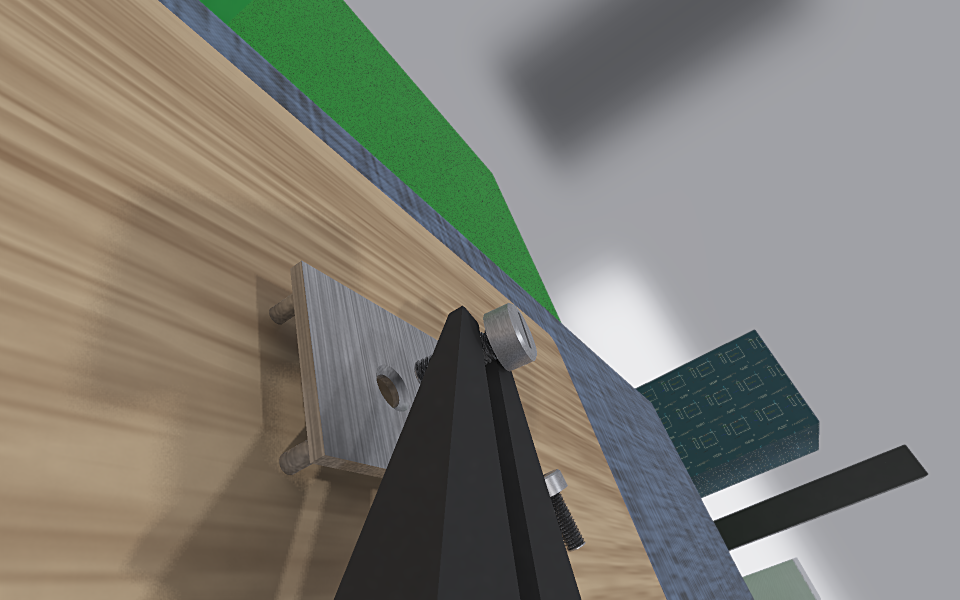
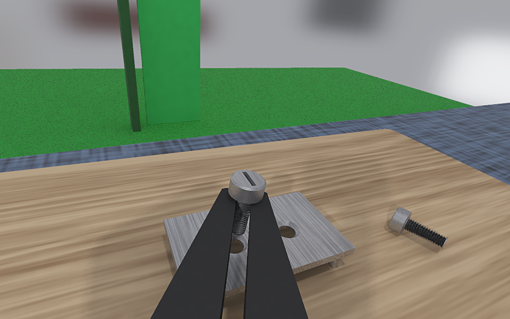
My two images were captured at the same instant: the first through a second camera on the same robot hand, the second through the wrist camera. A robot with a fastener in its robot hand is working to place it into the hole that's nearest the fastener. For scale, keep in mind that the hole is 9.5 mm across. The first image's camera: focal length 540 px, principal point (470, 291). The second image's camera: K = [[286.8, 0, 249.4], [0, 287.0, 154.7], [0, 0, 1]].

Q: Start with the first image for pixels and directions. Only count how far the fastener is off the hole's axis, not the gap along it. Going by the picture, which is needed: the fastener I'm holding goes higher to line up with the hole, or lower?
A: higher

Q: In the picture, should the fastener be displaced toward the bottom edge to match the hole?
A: No

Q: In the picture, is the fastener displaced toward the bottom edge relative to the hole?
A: Yes

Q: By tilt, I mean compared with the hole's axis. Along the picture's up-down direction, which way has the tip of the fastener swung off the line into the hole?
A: Upward

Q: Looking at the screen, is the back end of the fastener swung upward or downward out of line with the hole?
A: downward

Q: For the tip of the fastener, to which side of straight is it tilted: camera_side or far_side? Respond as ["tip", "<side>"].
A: ["tip", "camera_side"]

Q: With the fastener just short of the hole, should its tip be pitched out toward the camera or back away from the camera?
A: Back away from the camera

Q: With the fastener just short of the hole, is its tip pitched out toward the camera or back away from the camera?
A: Out toward the camera
